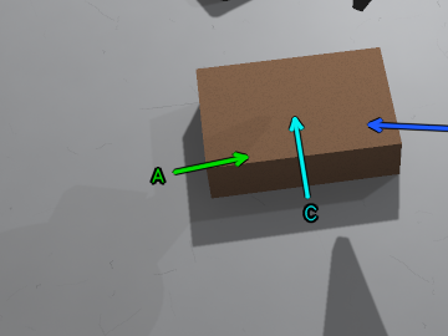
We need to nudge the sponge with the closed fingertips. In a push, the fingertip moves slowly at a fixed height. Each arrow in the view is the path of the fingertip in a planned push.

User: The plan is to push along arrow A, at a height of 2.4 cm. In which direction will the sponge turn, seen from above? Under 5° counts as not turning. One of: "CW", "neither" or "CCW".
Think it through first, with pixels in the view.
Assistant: The push goes from (175, 172) to (245, 157).
In the view, it goes mostly right.
The center of mass is at (297, 121). Projected to the push's height, it's at (296, 112).
The push's line passes below the center of mass.
Pushing right, below the center of mass, turns it counterclockwise.
Answer: CCW
